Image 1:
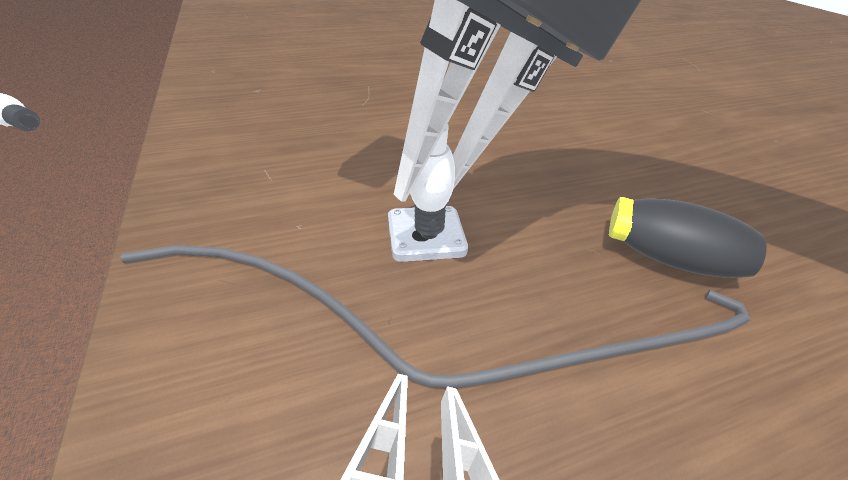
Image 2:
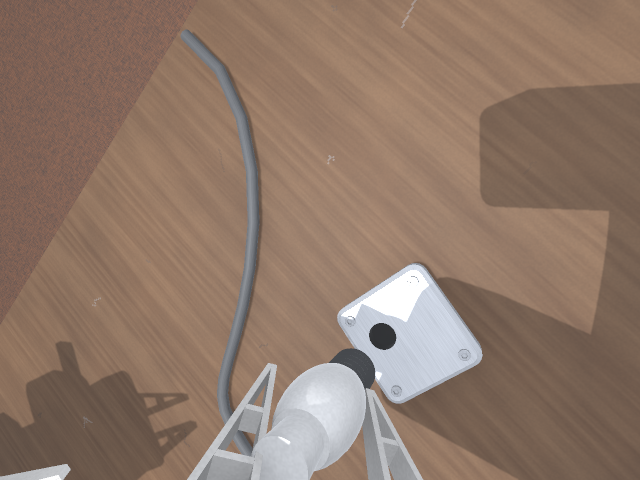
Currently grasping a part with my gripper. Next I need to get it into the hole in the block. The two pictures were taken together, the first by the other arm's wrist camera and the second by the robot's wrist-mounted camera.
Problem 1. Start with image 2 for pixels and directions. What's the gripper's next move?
Move the part 0.0069 m to the right and 0.0079 m toward the top of the picture. Then slide it straight in.
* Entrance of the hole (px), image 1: [421, 235]
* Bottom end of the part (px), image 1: [429, 233]
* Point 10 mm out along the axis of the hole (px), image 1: [421, 221]
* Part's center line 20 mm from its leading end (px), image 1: [430, 202]
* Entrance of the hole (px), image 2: [382, 336]
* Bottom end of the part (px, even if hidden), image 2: [357, 365]
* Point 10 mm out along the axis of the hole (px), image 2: [377, 345]
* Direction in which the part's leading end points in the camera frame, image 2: [0.36, -0.04, 0.93]
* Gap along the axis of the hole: 0.0102 m
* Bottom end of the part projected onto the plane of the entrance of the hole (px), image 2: [363, 354]
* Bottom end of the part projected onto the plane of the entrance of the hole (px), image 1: [428, 247]
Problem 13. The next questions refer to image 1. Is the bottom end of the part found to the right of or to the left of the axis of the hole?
Right
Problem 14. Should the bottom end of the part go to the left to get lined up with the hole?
Yes
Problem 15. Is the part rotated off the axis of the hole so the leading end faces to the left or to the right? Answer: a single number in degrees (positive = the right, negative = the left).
2
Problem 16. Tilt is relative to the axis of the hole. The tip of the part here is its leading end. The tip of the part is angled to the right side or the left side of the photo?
It is angled to the right side.
